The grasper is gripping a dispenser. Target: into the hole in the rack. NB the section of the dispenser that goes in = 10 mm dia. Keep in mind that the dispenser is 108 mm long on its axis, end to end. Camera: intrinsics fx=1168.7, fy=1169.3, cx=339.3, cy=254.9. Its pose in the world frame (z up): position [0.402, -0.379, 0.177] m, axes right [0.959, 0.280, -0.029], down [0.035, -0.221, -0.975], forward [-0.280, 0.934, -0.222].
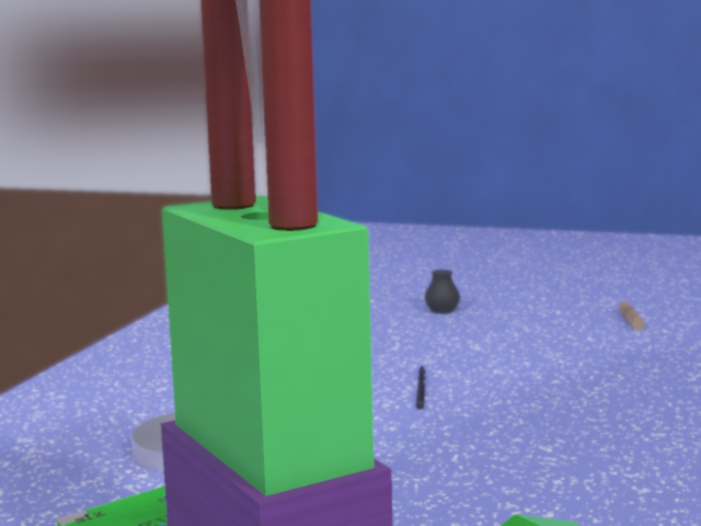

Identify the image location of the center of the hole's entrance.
(262, 215)

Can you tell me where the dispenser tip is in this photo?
(260, 141)

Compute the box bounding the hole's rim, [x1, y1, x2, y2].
[240, 211, 283, 219]

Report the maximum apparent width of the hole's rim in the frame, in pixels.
43 px

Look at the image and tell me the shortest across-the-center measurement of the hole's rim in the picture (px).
8 px

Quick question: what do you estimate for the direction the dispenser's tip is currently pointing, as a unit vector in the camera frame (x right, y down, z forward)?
[0.03, 0.97, 0.22]

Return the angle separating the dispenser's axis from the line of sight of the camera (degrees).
83°

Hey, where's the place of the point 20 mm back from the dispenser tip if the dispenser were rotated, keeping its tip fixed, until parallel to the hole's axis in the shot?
(256, 62)

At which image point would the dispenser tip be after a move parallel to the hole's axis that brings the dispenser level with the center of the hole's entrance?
(263, 215)

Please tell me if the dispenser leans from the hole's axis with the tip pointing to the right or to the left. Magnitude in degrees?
0°

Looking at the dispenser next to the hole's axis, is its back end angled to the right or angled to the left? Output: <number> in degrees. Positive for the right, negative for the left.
0

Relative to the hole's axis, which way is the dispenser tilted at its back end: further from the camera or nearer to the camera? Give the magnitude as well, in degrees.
0°

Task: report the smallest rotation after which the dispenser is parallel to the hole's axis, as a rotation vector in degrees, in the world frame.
[0, 0, 0]

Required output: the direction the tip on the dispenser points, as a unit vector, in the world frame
[0.00, 0.00, -1.00]

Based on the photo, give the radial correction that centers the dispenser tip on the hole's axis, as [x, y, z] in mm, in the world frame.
[-0.3, -0.1, 0.0]

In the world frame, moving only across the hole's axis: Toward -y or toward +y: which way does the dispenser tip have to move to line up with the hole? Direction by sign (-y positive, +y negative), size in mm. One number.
0.1
